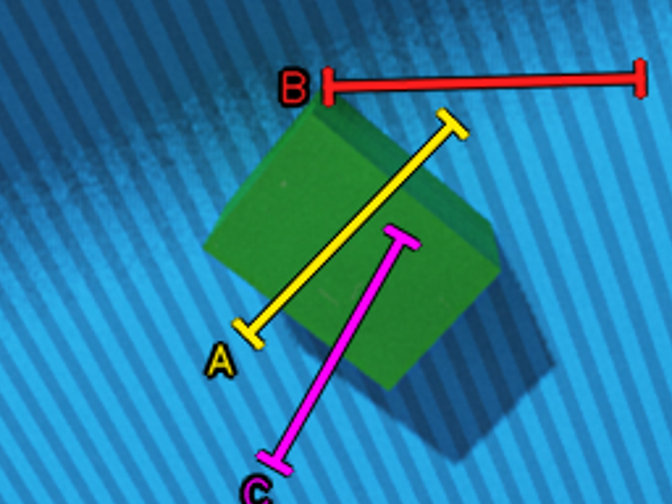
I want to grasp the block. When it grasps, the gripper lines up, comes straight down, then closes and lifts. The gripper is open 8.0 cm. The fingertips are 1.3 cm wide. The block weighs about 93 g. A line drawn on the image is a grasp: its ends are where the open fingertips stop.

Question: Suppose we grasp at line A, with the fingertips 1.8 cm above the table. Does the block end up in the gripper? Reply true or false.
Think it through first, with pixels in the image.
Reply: Open fingertips: [248, 333] and [452, 123]
Way in: clear.
The fingers overlap it by 2.2 cm from their tips.
Width at the pads: 4.3 cm
Once gripped, the pads press on it head-on.
Weight: about 93 g
Center of mass: [356, 234], 0.2 cm horizontally from the middle of where it's gripped
The pads can hold that.
Answer: true
